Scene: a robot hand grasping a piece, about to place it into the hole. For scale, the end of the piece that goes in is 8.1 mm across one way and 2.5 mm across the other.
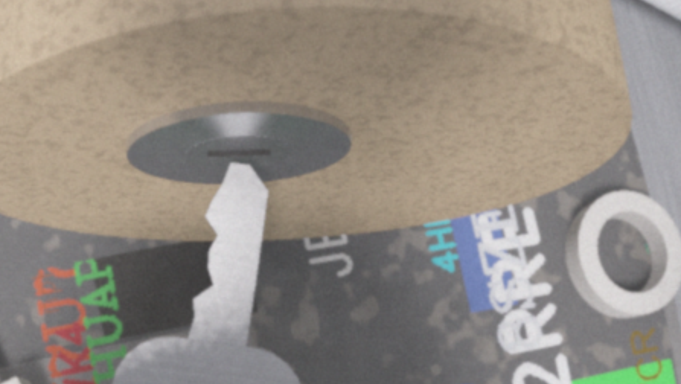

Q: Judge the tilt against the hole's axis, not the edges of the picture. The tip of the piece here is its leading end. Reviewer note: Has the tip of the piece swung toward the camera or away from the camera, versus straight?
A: The tip has swung 10° toward the camera.
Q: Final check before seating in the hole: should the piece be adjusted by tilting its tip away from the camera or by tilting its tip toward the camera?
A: It should be adjusted by tilting its tip 10° away from the camera.
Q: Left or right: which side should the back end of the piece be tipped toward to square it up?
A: Right
